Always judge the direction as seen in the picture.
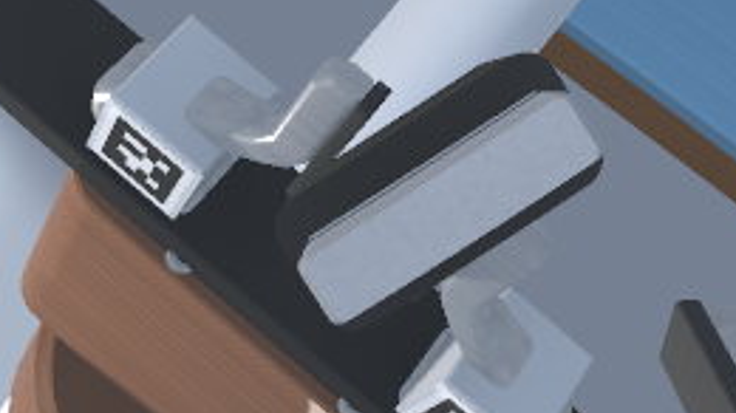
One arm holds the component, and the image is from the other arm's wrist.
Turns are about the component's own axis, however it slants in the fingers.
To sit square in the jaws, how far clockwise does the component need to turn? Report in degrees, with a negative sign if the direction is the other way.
-17
